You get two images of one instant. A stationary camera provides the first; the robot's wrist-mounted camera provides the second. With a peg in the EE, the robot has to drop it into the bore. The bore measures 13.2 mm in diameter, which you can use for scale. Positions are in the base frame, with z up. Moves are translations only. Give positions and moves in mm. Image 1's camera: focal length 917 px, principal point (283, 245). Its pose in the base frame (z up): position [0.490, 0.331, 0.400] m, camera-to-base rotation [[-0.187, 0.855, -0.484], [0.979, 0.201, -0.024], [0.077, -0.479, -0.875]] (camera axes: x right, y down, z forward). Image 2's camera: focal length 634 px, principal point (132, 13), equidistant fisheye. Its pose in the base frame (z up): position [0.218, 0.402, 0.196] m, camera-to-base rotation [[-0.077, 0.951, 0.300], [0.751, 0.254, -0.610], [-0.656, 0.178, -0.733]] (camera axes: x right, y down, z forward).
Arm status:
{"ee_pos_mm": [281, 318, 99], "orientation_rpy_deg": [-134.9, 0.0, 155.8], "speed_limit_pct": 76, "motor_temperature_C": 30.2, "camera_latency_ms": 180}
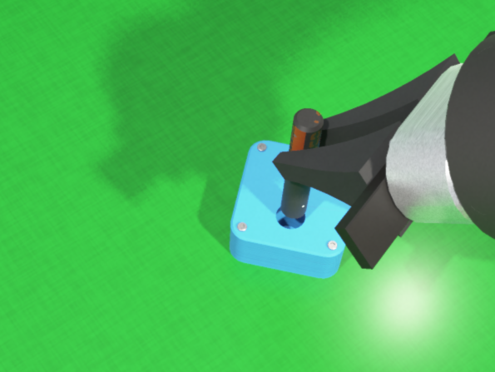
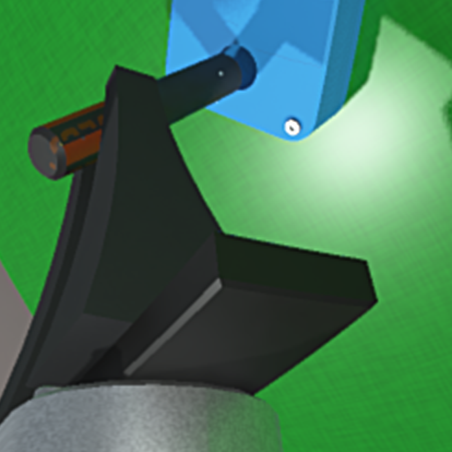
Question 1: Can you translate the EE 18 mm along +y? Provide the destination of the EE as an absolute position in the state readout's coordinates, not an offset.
[281, 336, 99]
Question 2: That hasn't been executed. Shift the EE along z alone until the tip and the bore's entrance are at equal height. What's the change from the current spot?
[0, 0, -6]
